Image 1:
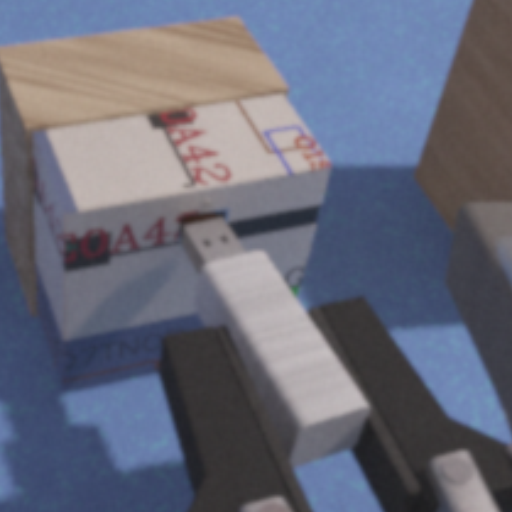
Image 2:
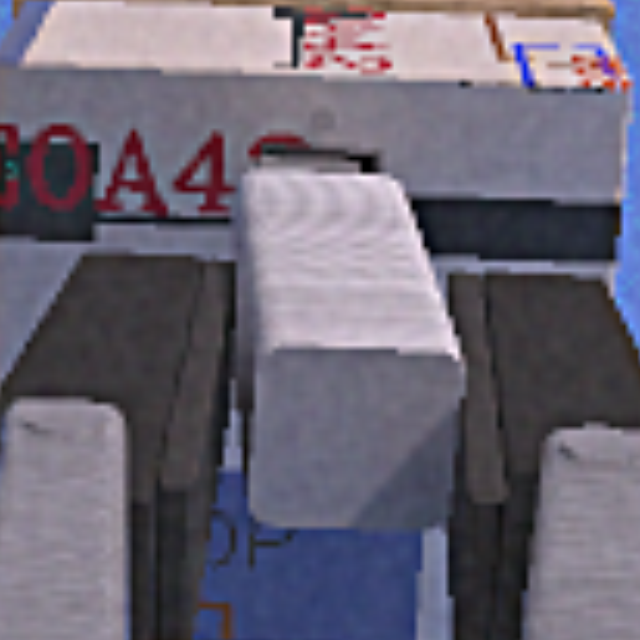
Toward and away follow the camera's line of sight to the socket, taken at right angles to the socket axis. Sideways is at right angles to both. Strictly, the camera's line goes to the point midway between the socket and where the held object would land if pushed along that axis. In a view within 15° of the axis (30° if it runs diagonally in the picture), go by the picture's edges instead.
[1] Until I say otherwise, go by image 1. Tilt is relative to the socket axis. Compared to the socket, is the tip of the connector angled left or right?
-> Left.
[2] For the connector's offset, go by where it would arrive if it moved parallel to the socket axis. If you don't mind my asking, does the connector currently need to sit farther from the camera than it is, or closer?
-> farther
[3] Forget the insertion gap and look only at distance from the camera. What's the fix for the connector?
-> Move it away from the camera.
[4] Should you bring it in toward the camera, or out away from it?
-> Out away from it
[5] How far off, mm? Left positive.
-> 0.9 mm
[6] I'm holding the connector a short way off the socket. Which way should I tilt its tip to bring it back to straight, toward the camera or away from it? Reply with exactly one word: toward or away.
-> away
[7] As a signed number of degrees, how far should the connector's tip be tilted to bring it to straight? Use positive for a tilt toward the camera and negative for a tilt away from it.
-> -1.8°
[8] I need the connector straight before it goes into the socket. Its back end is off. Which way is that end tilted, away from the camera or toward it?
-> Away from the camera.
